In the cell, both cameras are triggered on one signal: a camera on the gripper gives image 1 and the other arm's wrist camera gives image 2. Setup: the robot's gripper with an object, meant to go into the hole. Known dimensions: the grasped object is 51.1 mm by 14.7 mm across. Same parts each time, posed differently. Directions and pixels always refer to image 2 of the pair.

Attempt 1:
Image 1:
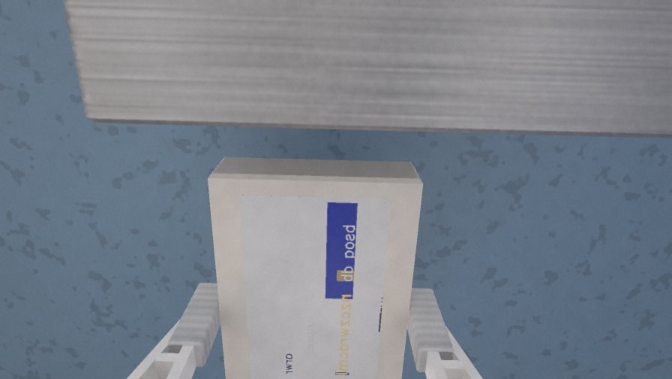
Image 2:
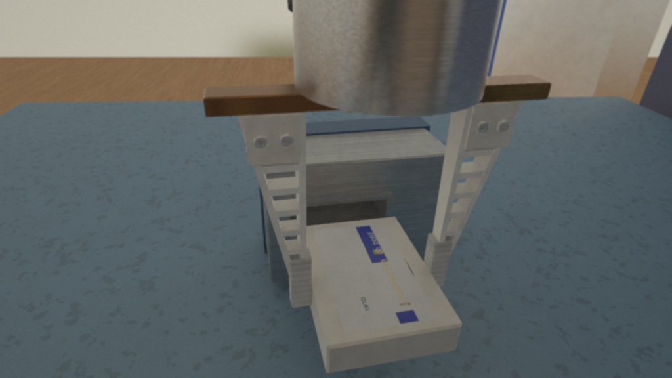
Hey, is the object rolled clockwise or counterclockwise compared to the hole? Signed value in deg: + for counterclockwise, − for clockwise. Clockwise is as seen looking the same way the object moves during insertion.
0
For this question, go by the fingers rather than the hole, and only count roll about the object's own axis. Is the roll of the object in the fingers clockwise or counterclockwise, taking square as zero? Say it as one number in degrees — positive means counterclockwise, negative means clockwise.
0
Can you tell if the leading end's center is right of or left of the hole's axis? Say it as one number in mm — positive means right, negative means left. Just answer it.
0
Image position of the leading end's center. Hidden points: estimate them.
(346, 232)
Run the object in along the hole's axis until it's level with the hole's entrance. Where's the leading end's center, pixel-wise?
(339, 218)
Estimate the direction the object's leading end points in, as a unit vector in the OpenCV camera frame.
[-0.22, -0.49, 0.84]

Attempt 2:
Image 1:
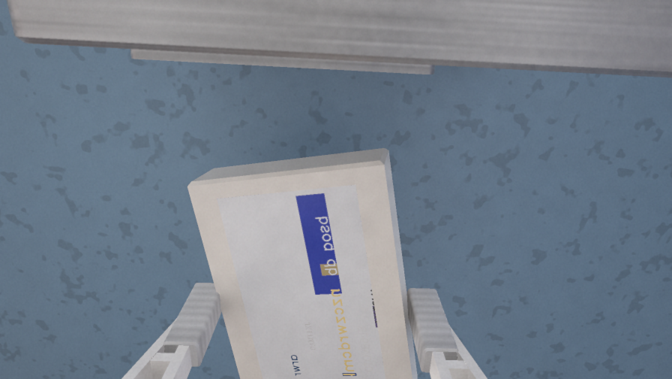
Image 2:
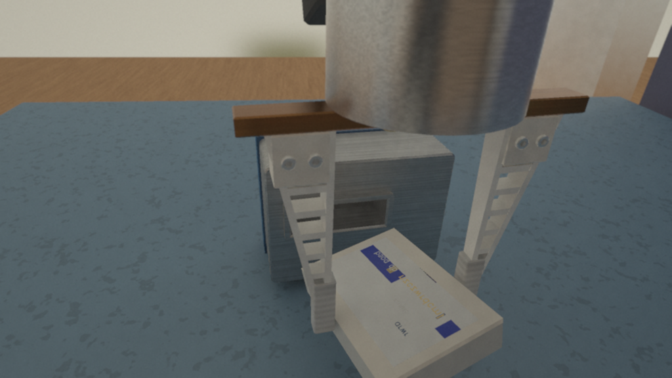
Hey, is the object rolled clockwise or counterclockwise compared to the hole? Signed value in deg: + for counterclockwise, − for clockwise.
10
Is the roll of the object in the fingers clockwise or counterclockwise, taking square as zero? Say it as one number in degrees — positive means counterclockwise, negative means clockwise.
11
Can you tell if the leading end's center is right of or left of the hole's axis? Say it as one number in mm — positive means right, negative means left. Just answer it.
-3
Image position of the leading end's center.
(350, 258)
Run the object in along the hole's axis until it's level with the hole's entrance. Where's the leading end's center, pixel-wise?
(338, 227)
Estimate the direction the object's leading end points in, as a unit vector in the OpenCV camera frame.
[-0.42, -0.38, 0.83]
